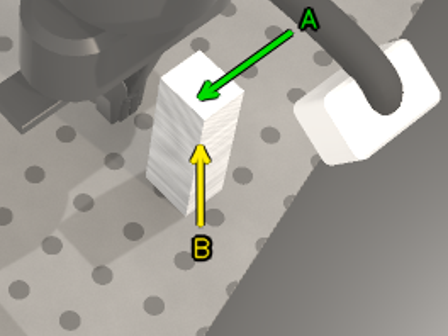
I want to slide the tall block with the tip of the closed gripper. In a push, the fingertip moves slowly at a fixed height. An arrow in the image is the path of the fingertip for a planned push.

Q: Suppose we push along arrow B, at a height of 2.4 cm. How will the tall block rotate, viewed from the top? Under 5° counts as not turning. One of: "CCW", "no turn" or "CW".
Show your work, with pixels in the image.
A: The push goes from (200, 224) to (200, 147).
In the image, it goes mostly up.
The center of mass is at (192, 135). Projected to the push's height, it's at (189, 154).
The push's line passes right of the center of mass.
Pushing up, right of the center of mass, turns it counterclockwise.
Answer: CCW
